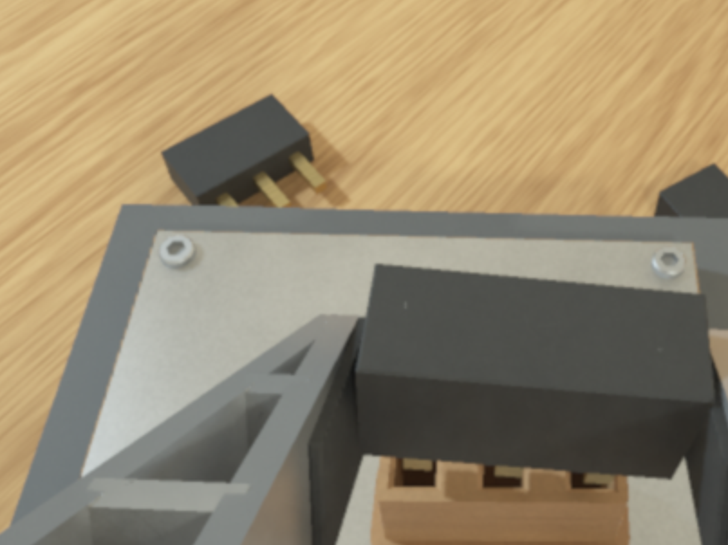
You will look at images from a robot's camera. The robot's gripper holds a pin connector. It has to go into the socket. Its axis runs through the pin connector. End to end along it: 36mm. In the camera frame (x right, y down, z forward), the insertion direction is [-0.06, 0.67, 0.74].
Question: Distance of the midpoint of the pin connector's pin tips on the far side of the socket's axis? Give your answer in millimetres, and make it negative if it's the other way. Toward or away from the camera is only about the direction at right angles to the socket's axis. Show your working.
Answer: Bottom at (508, 462), socket at (503, 465)
Gap along the axis ≈ 3.5 mm
Pushed straight in, it lands at (508, 473)
Its miss has a component of 7.6 px closer to the camera
Scale that way ≈ 7.25 px/mm
Offset = 7.6 / 7.25 = 1.0 mm
So: -1.0

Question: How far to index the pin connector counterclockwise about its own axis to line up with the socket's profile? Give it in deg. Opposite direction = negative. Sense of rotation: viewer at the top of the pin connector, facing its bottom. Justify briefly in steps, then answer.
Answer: Across its bottom, its midline runs from (405, 454) to (610, 471)
Matched to the socket, that would run from (405, 458) to (610, 466)
So it's rolled about 2° clockwise
So: 2

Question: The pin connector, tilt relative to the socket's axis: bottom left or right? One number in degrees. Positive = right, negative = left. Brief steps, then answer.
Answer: Bottom at (508, 462)
30 mm back along its center line: (534, 356)
If it were straight, that would be at (516, 356)
The difference has a component of 18.0 px right
At about 9.02 px/mm, that's 18.0 / 9.02 = 2.0 mm
Its top leans asin(2.0 / 30) = 4° that way, so its bottom points left
So: -4

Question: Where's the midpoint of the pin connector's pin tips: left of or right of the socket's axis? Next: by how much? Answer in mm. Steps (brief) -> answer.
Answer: Bottom at (508, 462), socket at (503, 465)
Gap along the axis ≈ 3.5 mm
Pushed straight in, it lands at (508, 473)
Its miss has a component of 4.8 px right
Scale that way ≈ 7.31 px/mm
Offset = 4.8 / 7.31 = 0.7 mm
So: 0.7 mm right
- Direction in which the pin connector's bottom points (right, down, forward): [-0.12, 0.66, 0.74]
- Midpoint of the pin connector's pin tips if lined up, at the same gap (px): (504, 454)
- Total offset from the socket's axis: 1.2 mm
